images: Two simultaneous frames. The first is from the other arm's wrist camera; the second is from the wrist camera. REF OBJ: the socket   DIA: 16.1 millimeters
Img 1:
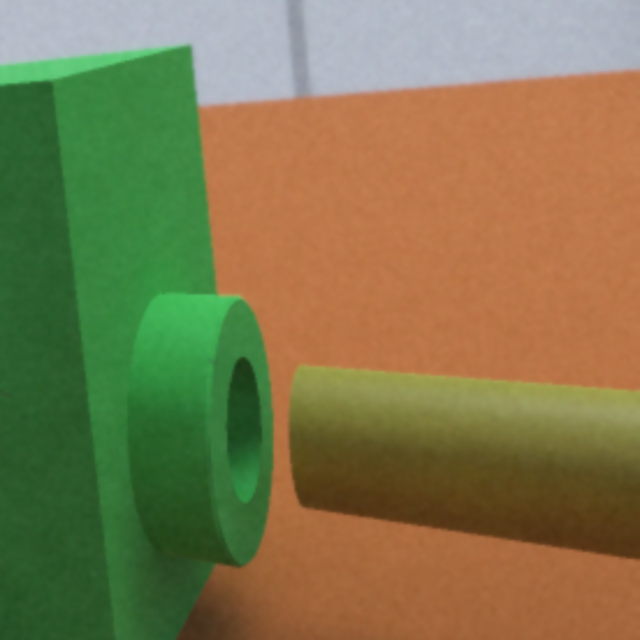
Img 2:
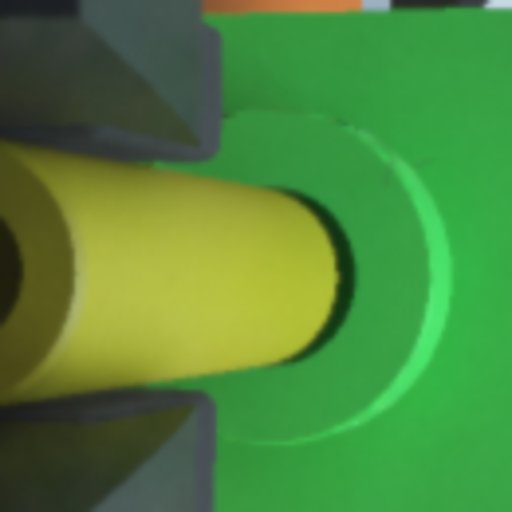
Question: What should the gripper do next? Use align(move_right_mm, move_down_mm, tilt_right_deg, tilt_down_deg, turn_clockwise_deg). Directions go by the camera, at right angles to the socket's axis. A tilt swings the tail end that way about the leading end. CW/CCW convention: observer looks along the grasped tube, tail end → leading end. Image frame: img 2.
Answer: align(0.1, 0.0, 0, 0, 0)
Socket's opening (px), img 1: [244, 428]
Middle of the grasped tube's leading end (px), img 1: [303, 435]
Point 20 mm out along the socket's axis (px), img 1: [463, 453]
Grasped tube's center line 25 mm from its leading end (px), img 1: [605, 470]
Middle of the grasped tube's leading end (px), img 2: [248, 276]
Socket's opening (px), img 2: [267, 276]
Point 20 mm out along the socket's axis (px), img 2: [201, 275]
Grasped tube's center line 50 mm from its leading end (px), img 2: [29, 273]
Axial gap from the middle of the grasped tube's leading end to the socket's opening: 6 mm
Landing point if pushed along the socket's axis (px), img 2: [266, 277]
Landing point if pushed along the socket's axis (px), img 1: [245, 428]

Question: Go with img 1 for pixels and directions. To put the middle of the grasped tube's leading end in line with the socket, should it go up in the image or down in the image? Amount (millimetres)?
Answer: 0 mm
